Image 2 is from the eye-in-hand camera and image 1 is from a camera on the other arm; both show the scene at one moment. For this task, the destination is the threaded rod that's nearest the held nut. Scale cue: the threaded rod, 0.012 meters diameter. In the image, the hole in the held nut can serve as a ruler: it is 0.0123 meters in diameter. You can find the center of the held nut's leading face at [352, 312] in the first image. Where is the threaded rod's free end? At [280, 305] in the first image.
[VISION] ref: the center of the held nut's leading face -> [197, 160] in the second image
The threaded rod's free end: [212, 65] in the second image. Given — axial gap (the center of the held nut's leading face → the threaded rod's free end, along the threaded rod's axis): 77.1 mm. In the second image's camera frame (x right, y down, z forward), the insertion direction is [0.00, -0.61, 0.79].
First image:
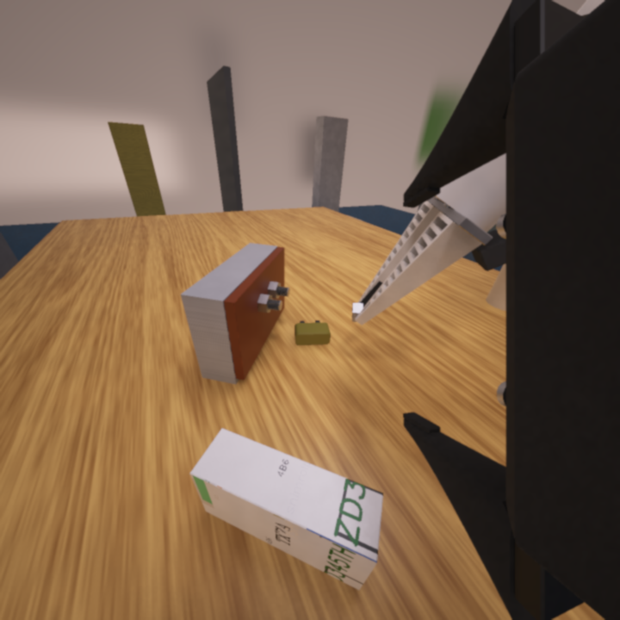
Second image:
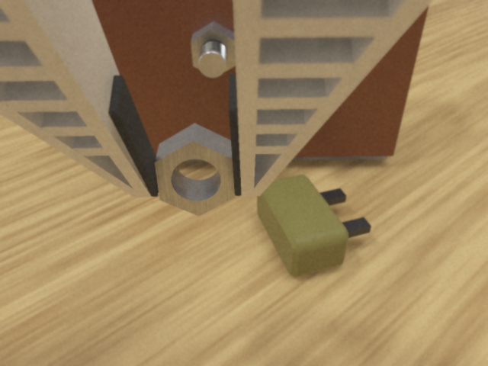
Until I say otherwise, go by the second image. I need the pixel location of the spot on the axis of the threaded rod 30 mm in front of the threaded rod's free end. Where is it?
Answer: [207, 97]
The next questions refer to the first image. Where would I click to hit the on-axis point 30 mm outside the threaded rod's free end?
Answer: [307, 309]
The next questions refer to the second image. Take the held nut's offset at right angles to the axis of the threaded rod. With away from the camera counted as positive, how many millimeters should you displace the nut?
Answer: 4.9 mm
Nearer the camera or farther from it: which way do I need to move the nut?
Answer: Farther from it.
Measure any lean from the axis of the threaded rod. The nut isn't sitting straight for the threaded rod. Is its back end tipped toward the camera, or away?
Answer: Toward
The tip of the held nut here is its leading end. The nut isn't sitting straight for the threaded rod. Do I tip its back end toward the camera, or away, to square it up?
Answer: Away
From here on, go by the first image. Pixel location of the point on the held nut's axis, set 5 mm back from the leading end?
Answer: [357, 312]
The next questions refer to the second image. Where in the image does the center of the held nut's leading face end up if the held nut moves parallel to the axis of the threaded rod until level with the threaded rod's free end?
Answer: [213, 54]
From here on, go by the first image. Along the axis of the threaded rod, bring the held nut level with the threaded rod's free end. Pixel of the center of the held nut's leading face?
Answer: [281, 301]
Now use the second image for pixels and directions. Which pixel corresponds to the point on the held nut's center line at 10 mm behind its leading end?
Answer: [196, 180]
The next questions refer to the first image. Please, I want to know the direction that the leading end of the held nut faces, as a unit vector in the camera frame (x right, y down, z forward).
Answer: [-0.99, -0.05, 0.15]
